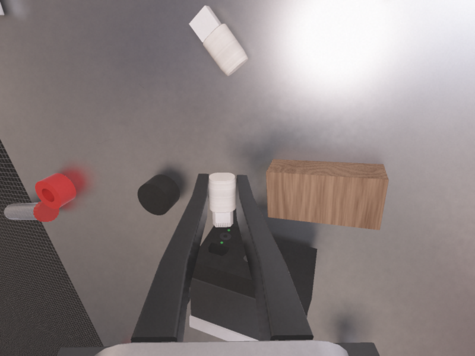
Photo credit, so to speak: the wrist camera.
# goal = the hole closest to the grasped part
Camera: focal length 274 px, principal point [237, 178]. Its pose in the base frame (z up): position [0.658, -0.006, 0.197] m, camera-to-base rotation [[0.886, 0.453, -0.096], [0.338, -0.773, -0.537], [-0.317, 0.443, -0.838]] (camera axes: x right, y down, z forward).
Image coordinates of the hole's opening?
[218, 249]
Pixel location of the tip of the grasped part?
[223, 223]
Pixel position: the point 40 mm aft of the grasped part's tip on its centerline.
[221, 177]
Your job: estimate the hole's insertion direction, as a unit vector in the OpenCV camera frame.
[-0.07, 0.87, 0.49]
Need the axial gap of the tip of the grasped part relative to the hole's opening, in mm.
24.1 mm
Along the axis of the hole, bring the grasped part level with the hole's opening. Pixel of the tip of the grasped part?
[221, 246]
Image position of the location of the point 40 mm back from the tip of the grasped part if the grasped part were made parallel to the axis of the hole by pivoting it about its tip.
[225, 178]
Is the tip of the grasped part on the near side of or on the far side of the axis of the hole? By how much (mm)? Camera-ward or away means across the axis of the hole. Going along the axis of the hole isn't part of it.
Far side, 3.9 mm
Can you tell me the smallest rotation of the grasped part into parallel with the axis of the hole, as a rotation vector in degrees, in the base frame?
[1, 0, -4]
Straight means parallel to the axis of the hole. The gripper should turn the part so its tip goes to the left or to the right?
So the tip goes to the left.
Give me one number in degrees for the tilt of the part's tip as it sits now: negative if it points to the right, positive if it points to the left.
-3°
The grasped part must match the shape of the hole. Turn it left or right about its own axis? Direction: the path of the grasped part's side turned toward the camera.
Left
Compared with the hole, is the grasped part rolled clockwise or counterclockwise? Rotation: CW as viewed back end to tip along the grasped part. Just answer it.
Counterclockwise
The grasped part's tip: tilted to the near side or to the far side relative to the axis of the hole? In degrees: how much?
Near side, 2°
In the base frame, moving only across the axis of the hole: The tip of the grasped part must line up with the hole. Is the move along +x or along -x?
-x
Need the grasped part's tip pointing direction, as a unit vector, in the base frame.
[0.35, -0.94, 0.01]
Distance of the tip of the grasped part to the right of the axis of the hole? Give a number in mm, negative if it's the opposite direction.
3.0
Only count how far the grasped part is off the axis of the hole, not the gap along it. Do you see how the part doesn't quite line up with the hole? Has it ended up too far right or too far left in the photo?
It's ended up too far right.
